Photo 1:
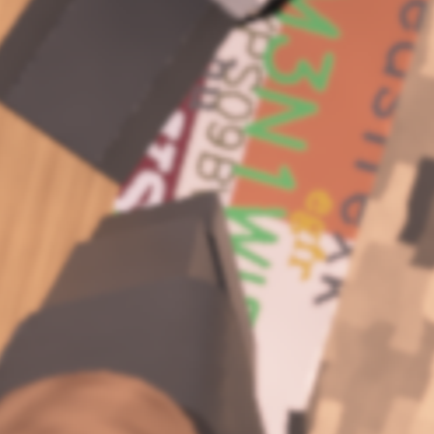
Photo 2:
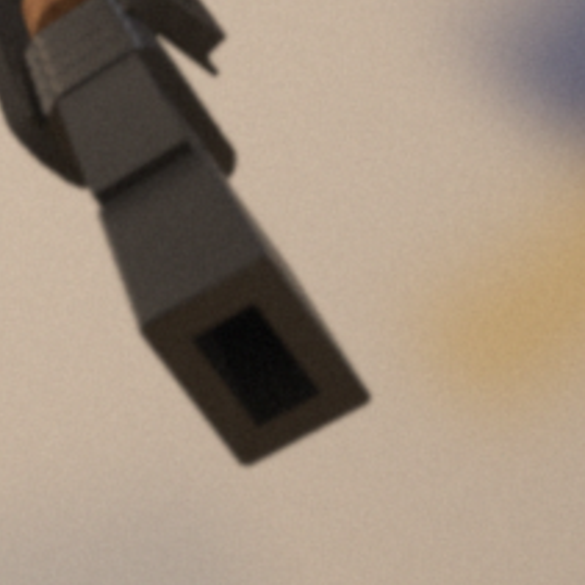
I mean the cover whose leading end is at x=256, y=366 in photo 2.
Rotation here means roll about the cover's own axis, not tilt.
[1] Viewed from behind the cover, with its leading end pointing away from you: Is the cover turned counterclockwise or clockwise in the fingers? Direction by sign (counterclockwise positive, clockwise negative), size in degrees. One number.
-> +17

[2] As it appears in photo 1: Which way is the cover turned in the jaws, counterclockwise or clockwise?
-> counterclockwise
